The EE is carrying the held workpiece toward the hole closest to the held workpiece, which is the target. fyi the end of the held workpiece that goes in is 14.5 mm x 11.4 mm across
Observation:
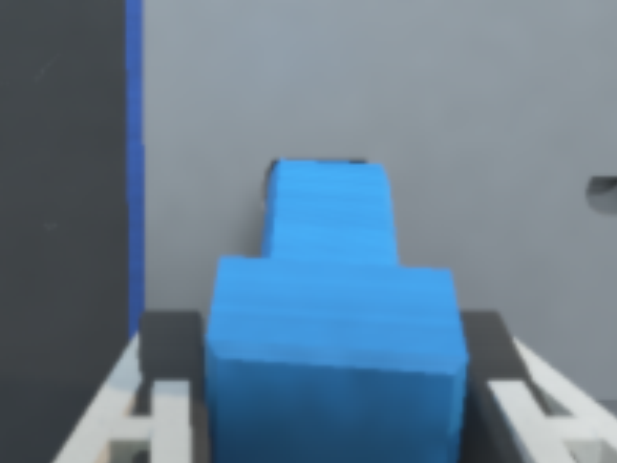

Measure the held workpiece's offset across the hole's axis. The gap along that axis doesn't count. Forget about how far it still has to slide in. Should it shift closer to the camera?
No
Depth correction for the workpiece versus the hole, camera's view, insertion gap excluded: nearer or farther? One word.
farther
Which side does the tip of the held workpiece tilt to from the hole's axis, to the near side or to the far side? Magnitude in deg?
0°
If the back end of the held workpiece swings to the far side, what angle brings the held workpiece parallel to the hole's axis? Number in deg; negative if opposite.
0
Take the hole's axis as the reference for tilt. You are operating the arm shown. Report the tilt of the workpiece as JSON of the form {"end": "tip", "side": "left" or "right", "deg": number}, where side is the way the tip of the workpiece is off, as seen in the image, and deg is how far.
{"end": "tip", "side": "right", "deg": 8}
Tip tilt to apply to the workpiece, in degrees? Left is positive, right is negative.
+8°
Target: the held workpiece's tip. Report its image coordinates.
[328, 193]
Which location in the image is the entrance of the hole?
[318, 190]
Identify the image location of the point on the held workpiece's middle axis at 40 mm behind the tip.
[329, 393]
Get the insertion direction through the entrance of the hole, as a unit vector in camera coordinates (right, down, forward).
[0.00, -0.30, 0.95]
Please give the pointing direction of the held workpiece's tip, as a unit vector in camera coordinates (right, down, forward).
[0.12, -0.34, 0.93]
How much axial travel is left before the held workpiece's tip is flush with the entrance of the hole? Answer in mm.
13.9 mm
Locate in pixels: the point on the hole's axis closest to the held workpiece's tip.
[331, 237]
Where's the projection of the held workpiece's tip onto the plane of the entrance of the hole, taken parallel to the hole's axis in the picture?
[314, 150]
